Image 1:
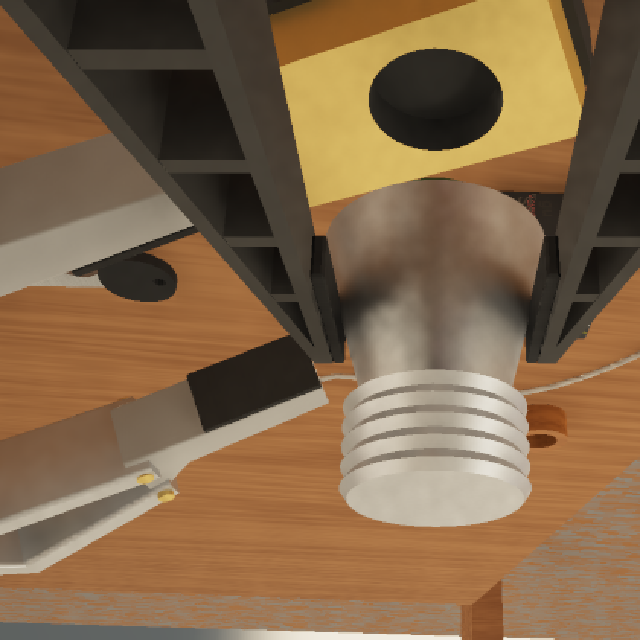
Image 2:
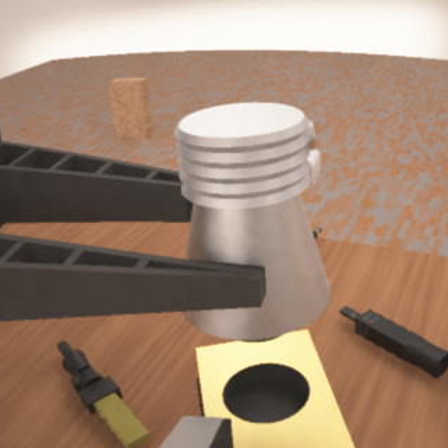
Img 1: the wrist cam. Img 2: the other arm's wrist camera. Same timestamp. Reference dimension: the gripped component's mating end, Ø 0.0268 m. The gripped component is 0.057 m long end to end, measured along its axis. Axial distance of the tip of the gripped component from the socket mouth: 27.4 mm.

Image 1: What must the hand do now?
It's lined up and straight, so push it straight in.
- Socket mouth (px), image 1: (435, 103)
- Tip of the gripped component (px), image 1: (435, 213)
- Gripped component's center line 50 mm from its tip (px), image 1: (435, 462)
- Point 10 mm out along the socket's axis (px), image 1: (435, 141)
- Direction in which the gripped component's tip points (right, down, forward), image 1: [0.00, -0.92, 0.40]
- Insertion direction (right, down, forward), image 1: [0.00, -0.91, 0.40]
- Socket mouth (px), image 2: (266, 391)
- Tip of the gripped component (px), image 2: (257, 319)
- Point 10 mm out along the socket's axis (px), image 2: (263, 367)
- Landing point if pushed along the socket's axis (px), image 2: (265, 391)
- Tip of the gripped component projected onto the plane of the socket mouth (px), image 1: (435, 103)
